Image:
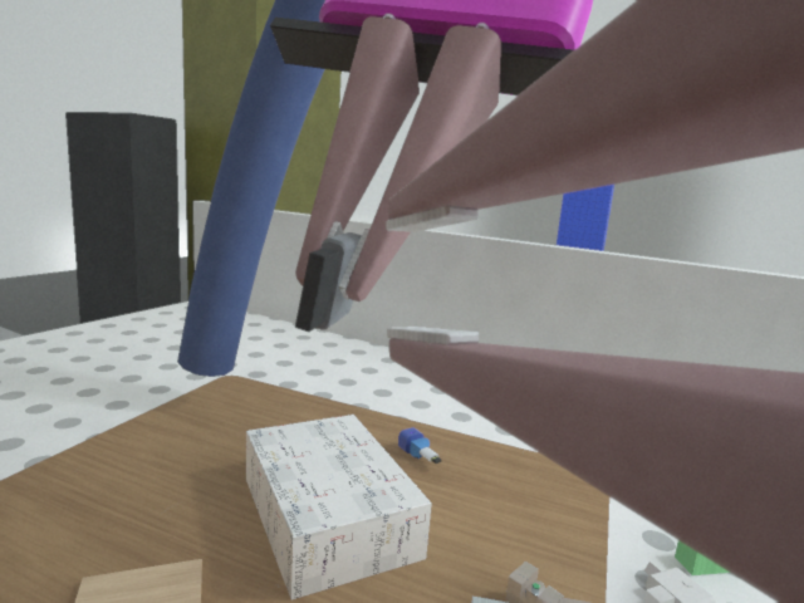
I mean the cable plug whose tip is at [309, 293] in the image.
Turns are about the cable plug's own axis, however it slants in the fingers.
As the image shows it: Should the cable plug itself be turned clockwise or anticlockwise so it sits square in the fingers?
Anticlockwise
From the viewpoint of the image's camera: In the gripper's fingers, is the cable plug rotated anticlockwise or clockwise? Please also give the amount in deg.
Clockwise, 4°
